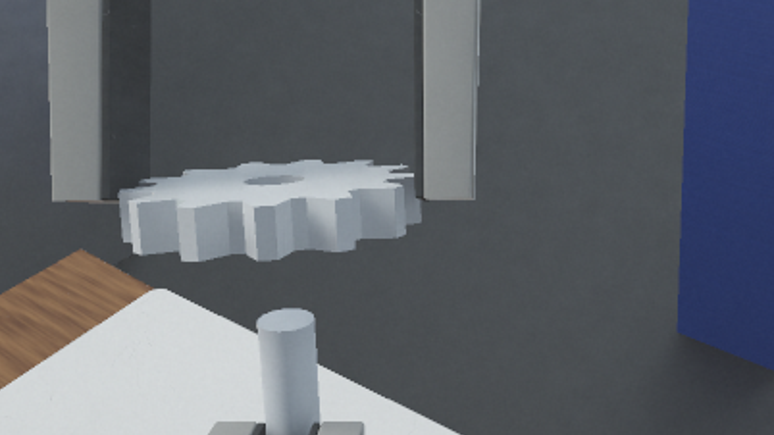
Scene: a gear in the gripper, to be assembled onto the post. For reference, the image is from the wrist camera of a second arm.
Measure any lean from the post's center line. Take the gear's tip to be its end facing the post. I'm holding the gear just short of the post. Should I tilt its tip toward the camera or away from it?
Away from the camera.

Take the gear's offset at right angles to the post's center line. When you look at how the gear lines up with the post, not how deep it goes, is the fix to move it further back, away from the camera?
Yes

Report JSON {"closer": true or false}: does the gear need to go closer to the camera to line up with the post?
{"closer": false}
